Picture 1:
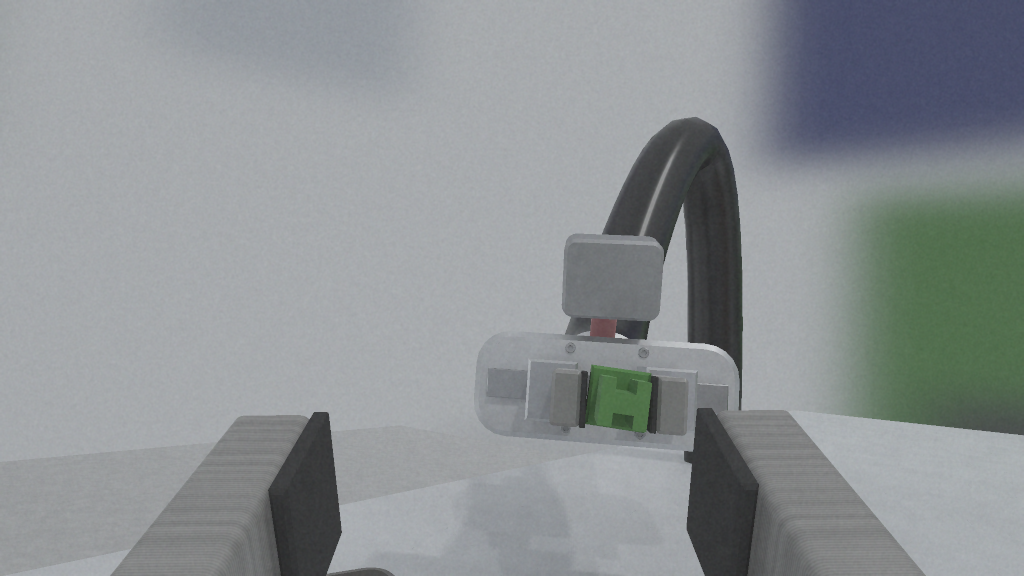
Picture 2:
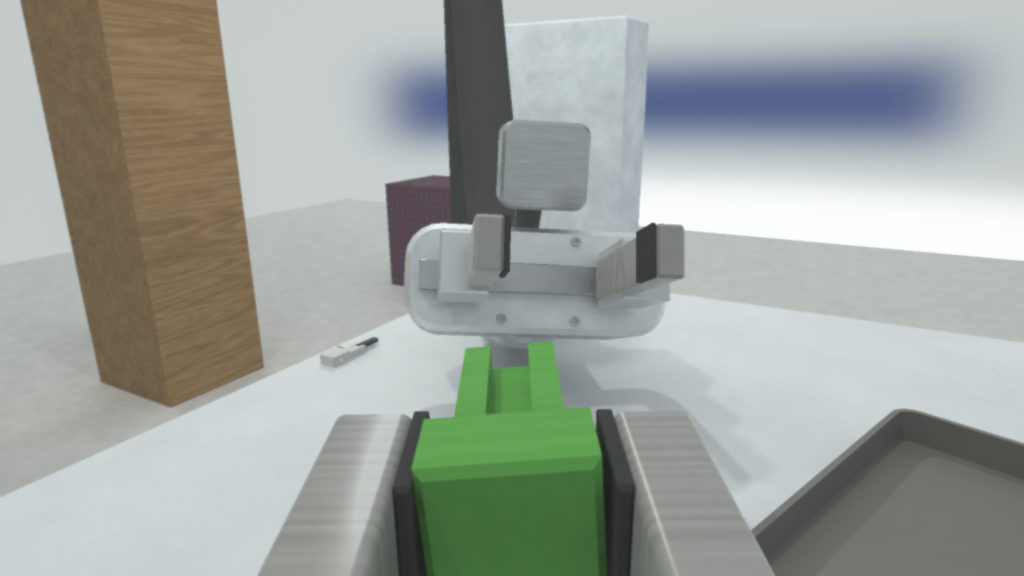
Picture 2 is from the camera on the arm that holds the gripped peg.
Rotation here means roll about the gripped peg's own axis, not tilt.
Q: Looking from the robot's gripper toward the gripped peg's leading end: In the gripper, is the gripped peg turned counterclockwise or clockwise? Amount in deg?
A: Counterclockwise, 4°

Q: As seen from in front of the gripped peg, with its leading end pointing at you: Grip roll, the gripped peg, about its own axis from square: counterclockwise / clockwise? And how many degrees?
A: Clockwise, 4°
